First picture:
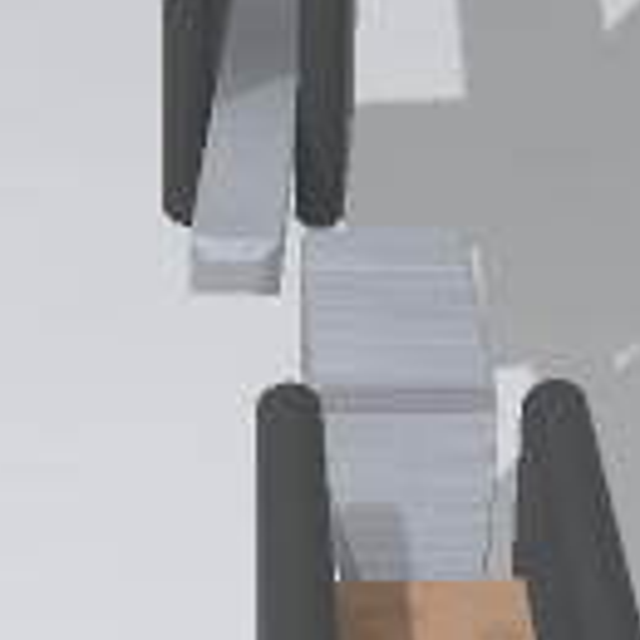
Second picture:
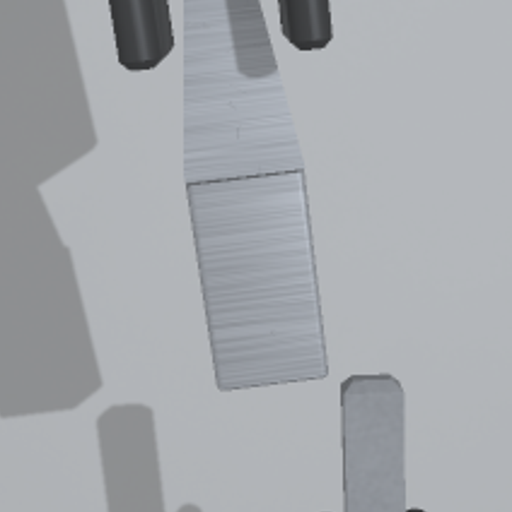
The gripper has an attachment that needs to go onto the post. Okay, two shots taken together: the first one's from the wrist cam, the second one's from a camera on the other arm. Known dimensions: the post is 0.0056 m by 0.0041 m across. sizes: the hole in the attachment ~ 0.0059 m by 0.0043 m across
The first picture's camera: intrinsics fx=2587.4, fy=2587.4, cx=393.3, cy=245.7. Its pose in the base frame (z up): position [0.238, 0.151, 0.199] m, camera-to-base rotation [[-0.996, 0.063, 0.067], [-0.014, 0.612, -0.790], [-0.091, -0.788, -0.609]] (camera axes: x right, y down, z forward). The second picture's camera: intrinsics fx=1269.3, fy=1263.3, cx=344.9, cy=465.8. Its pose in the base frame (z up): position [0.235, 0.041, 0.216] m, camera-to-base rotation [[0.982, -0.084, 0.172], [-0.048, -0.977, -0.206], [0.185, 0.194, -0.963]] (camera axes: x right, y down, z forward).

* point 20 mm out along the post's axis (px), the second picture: (367, 160)
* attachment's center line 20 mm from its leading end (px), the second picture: (242, 155)
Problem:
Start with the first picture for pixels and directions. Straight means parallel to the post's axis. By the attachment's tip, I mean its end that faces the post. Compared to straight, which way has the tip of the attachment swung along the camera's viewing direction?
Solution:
Away from the camera
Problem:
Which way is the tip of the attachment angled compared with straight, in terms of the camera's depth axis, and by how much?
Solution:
Away from the camera, 3.2°
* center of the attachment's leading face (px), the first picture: (382, 288)
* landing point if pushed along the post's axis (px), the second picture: (272, 381)
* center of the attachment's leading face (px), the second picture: (272, 371)
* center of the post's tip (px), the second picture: (371, 377)
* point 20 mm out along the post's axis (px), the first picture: (206, 464)
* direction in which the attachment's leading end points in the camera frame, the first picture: [-0.06, -0.48, 0.88]
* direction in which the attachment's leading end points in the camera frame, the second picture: [0.11, 0.92, 0.36]
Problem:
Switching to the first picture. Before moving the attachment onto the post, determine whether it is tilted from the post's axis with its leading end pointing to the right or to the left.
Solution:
left
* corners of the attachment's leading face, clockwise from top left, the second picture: (218, 365), (323, 352), (329, 378), (217, 392)
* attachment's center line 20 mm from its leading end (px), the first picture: (404, 467)
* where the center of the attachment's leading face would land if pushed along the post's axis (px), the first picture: (382, 280)
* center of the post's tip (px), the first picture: (233, 274)
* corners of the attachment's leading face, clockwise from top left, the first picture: (300, 227), (467, 226), (461, 347), (299, 349)
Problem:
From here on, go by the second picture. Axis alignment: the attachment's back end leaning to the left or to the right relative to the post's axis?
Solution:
left
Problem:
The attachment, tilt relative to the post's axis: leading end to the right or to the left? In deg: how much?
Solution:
4.9° right
